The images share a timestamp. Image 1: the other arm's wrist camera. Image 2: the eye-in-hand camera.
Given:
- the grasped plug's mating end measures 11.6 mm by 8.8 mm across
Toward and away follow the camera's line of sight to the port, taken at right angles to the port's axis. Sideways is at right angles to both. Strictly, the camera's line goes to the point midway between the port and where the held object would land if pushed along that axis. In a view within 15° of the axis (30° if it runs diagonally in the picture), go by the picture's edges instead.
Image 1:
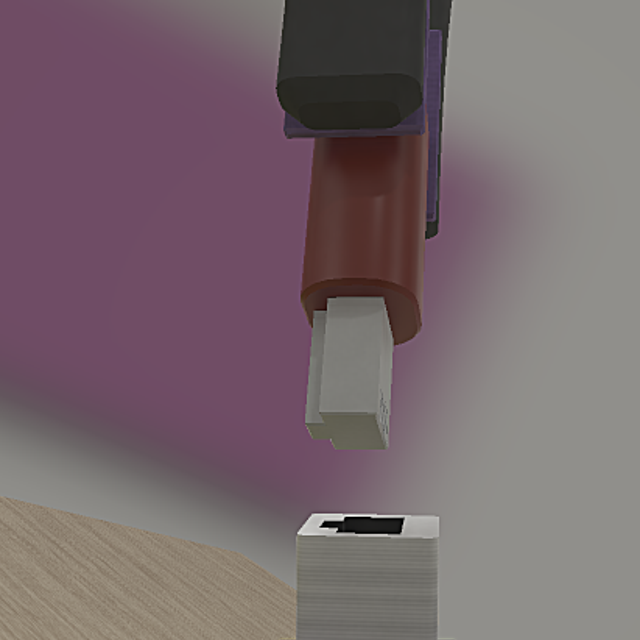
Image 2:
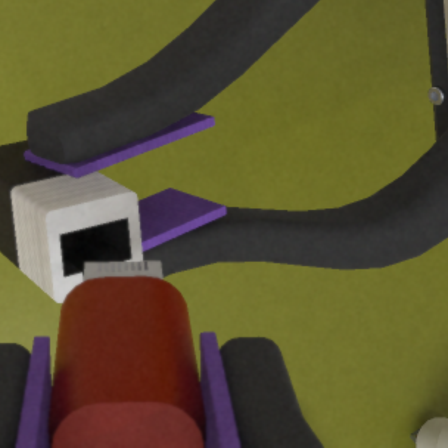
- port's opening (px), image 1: x=371, y=525
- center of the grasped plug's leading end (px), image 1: x=354, y=433
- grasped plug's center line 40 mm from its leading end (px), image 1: x=372, y=147
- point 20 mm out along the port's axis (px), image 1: x=373, y=352
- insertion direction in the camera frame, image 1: [-0.01, 1.00, 0.02]
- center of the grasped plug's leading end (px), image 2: x=123, y=281
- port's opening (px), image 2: x=96, y=247
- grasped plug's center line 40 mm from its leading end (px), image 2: x=126, y=413
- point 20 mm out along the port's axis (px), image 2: x=153, y=287
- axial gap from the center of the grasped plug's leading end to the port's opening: 10.6 mm
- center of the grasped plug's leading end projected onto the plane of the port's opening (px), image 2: x=94, y=260
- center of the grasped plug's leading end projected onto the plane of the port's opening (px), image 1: x=353, y=523
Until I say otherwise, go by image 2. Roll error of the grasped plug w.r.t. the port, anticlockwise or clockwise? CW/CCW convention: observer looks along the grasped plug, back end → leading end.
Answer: clockwise
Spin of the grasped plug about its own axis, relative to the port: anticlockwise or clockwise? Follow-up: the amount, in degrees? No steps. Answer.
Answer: clockwise, 3.9 degrees
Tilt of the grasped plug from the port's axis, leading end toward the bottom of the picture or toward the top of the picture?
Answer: up
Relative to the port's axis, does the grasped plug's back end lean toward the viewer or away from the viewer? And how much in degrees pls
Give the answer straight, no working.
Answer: toward, 18.9 degrees
